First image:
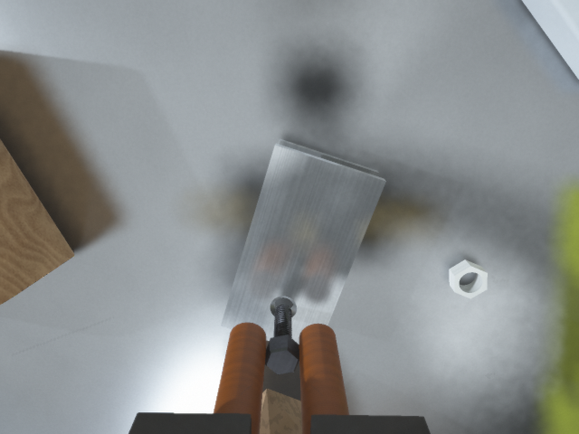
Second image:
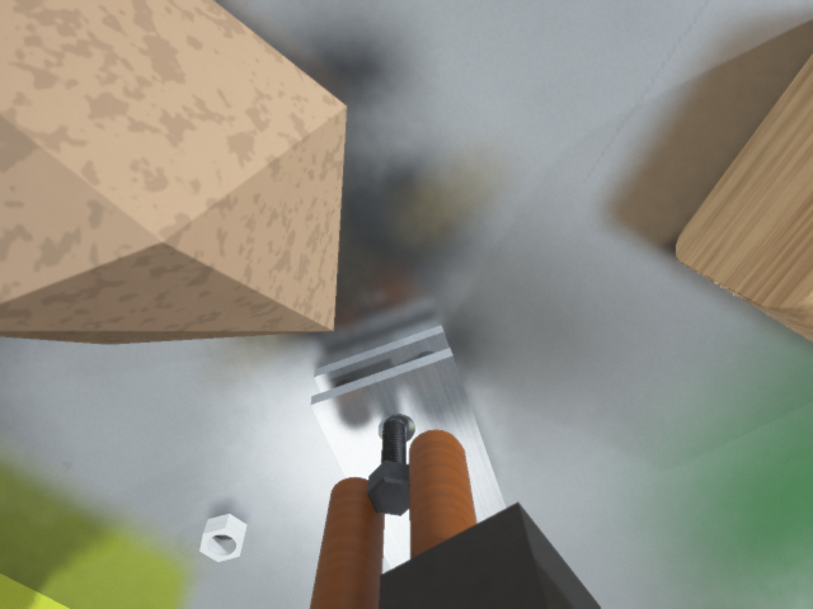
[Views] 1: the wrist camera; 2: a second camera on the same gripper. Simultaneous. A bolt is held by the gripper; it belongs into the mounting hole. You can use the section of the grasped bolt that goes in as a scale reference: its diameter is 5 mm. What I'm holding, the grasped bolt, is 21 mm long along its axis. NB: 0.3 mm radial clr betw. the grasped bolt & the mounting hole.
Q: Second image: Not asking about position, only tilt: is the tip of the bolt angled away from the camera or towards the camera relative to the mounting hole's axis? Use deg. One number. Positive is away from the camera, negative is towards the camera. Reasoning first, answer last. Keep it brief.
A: If it were straight, the bolt would be seen about 35° from end-on
It's seen about 34° from end-on
Its tail end leans 35 - 34 = 1° towards the camera, so its tip points away from the camera
Final answer: 1
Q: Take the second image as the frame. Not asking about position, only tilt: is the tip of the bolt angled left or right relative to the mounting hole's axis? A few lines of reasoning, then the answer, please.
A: Tip at (394, 428)
20 mm back along its center line: (392, 495)
If it were straight, that would be at (403, 495)
The difference has a component of 10.8 px left
At about 5.78 px/mm, that's 10.8 / 5.78 = 1.9 mm
Its tail end leans asin(1.9 / 20) = 5° that way, so its tip points right
Final answer: Right
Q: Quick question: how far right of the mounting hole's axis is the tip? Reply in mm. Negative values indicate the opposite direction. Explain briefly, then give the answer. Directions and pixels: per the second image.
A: Tip at (394, 428), mounting hole at (396, 429)
Gap along the axis ≈ 0.4 mm
Pushed straight in, it lands at (394, 427)
Its miss has a component of 1.8 px left
Scale that way ≈ 4.81 px/mm
Offset = 1.8 / 4.81 = 0.4 mm
Final answer: -0.4
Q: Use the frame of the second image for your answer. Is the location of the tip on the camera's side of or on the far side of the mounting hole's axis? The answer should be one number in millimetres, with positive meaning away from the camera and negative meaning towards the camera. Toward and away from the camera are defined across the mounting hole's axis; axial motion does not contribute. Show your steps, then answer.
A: The second image: tip at (394, 428), mounting hole at (396, 429)
The first image: tip at (283, 311), mounting hole at (283, 308)
Let g be the gap along the axis, d the offset away from the second image's camera, and s the offset to the right in the second image
s ≈ -0.4 mm
In the second image it looks -0.4 mm out along the axis: 0.58 g + 0.81 d = -0.4
In the first image it looks 0.9 mm out along the axis: 0.52 g - 0.79 d - 0.33 s = 0.9
Solving: g = 0.3 mm, d = -0.7 mm
Final answer: -0.7
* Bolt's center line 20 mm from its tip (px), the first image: (282, 359)
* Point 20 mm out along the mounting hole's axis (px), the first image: (276, 351)
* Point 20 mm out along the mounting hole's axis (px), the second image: (406, 497)
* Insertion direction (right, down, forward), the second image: [-0.10, -0.38, 0.92]
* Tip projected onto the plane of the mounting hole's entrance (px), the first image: (283, 310)
